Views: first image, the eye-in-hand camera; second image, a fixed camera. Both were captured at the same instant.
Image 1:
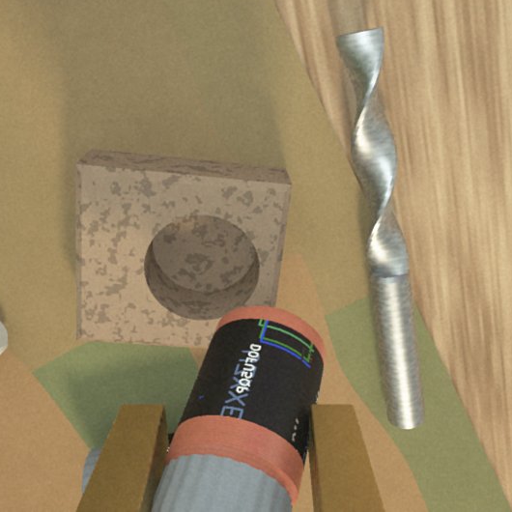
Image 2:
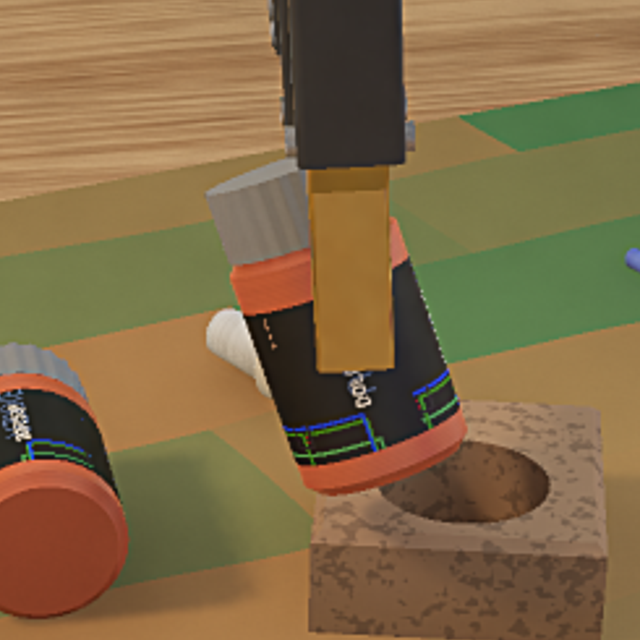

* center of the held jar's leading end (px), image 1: (271, 339)
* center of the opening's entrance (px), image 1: (202, 269)
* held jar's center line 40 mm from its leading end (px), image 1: (228, 486)
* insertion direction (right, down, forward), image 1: [-0.06, -0.37, 0.93]
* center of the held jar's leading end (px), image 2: (389, 467)
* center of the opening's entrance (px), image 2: (463, 481)
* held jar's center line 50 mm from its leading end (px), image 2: (289, 183)
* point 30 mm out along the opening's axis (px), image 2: (471, 326)
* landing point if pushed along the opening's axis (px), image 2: (387, 531)
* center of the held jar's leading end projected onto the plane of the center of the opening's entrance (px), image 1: (268, 316)
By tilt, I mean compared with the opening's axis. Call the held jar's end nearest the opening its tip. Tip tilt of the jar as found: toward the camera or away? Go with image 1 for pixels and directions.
As found, the tip is tilted 20° toward the camera.
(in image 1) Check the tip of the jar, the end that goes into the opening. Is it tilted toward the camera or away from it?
Toward the camera
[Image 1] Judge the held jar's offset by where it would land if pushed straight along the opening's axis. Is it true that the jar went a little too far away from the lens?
Yes
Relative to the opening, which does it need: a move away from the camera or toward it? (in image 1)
toward
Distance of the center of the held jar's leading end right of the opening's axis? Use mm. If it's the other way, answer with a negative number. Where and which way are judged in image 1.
+17.8
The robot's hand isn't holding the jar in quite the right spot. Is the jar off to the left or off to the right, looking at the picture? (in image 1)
It's off to the right.
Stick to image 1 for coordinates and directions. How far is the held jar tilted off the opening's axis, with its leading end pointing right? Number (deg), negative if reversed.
+17
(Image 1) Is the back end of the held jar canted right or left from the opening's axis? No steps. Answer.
left
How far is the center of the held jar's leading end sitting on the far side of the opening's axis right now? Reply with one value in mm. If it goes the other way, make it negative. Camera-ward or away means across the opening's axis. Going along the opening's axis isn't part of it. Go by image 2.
-19.3
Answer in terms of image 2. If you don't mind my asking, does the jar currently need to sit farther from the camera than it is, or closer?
farther
